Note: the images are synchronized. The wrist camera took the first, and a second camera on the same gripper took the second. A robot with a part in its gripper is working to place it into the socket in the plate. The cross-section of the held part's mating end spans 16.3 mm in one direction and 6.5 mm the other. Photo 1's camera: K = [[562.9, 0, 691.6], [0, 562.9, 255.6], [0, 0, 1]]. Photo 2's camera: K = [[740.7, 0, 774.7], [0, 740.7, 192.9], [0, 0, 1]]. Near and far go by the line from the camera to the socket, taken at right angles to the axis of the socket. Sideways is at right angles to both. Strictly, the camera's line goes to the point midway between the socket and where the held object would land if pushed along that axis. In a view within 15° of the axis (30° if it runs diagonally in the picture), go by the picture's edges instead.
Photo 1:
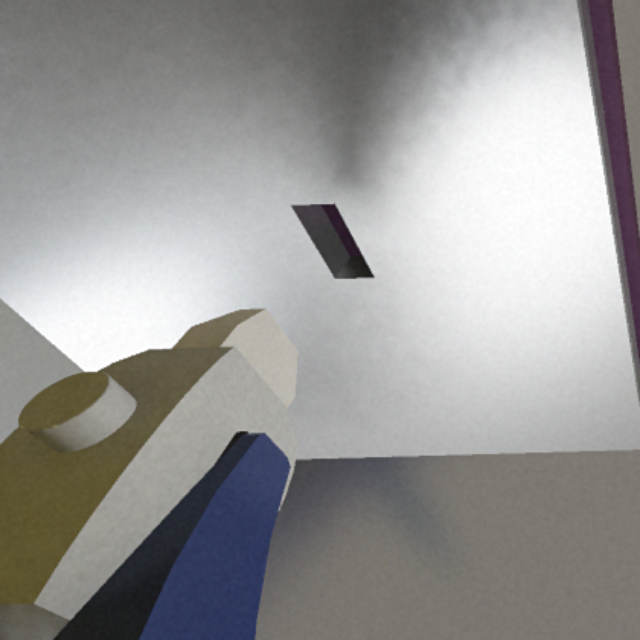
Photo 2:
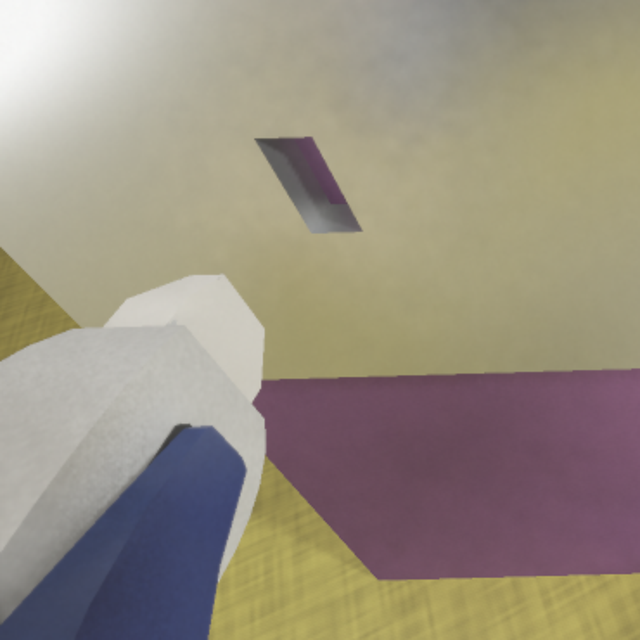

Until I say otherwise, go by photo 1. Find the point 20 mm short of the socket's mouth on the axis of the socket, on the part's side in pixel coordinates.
(275, 323)

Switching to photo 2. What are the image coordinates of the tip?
(228, 303)

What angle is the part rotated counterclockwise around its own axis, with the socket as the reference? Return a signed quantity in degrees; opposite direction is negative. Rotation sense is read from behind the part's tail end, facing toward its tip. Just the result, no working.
0

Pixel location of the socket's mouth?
(311, 187)

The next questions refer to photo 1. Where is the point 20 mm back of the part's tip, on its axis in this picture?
(183, 447)

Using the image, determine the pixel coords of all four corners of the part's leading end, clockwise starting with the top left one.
(240, 309), (266, 308), (298, 351), (273, 351)

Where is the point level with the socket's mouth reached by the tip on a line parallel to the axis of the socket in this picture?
(335, 243)

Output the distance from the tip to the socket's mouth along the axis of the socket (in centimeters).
2.15

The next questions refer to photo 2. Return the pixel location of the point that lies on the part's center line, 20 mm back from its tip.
(118, 456)

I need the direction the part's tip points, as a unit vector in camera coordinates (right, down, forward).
[-0.01, -0.65, 0.76]

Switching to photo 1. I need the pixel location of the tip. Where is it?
(270, 330)

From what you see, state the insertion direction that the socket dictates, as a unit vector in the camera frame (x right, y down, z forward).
[-0.01, -0.65, 0.76]

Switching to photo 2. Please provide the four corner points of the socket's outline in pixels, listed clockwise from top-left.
(254, 138), (312, 136), (363, 231), (311, 233)

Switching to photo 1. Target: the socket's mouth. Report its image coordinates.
(335, 243)

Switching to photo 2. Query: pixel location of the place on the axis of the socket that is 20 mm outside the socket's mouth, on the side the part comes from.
(235, 293)

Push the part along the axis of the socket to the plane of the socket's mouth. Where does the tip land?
(311, 187)

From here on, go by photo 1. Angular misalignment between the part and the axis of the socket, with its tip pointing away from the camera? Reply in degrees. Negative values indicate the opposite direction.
0

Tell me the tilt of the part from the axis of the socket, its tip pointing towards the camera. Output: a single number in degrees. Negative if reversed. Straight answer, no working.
0
